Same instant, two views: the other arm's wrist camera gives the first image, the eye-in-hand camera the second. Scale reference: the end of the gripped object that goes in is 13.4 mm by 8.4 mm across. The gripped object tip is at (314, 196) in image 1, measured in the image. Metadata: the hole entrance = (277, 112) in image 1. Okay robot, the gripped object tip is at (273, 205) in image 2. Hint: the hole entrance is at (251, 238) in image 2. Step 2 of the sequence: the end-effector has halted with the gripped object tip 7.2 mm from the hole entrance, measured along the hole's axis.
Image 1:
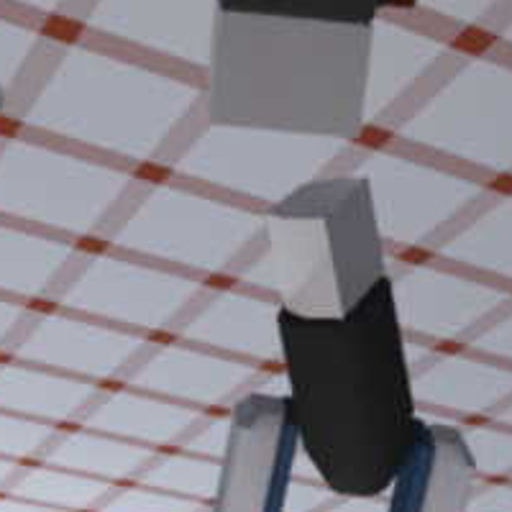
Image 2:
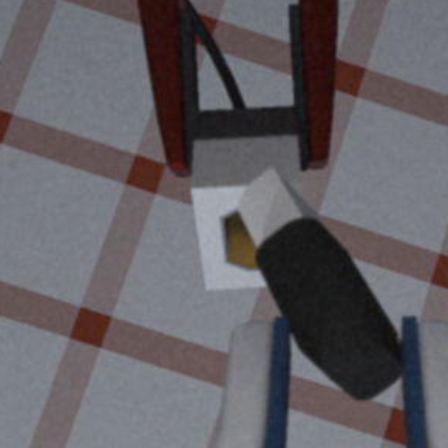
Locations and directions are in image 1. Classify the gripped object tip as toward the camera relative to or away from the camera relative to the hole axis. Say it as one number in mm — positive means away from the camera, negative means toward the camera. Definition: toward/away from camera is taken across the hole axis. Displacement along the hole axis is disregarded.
-12

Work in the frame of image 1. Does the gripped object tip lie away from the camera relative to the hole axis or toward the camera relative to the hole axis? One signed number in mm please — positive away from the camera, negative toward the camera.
-12

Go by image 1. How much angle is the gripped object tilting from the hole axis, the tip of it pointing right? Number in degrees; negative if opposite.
-17

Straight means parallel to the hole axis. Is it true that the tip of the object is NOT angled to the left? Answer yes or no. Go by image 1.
no

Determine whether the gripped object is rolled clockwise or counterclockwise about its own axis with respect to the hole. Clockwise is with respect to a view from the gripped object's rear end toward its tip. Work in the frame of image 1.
counterclockwise

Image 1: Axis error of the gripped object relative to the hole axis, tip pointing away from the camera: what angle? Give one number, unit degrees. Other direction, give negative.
-3

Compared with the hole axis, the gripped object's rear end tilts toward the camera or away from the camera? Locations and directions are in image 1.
away
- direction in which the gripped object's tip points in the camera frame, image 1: [-0.20, -0.96, -0.20]
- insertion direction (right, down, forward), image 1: [0.10, -0.98, -0.18]
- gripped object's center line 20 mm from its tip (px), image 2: (321, 290)
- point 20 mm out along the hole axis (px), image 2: (253, 323)
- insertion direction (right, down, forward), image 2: [-0.09, -0.66, 0.75]
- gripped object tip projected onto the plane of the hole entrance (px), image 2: (272, 178)
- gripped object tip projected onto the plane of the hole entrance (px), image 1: (321, 137)
